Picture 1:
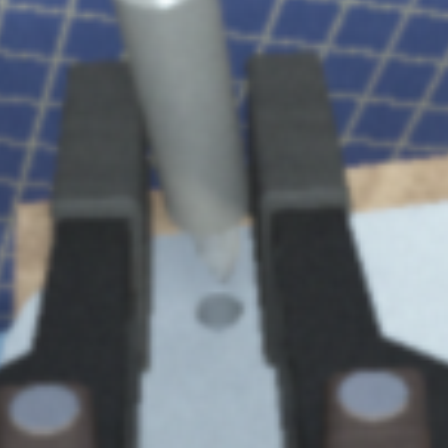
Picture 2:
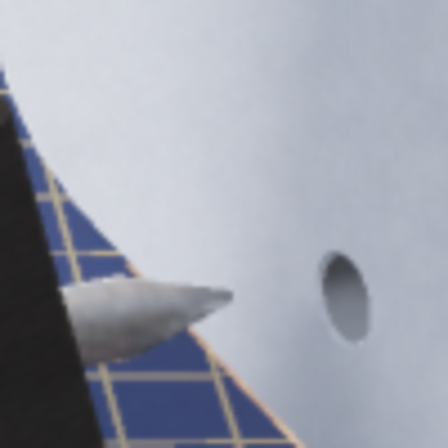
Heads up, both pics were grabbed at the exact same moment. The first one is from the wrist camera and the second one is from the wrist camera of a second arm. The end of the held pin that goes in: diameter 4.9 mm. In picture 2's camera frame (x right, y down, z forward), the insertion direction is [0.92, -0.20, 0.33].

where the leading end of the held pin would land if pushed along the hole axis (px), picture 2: (335, 273)

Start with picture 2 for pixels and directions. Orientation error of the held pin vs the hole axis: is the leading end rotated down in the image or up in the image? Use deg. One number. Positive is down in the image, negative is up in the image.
1
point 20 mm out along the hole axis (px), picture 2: (49, 366)
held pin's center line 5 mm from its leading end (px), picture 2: (160, 310)
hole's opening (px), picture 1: (218, 308)
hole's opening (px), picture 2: (342, 300)
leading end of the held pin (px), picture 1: (225, 281)
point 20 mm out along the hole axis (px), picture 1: (206, 207)
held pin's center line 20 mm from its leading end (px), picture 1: (204, 184)
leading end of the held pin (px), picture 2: (230, 296)
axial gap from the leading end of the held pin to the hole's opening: 7.3 mm
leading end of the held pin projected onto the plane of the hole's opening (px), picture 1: (229, 316)
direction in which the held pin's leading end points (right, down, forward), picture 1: [0.14, 0.67, 0.73]
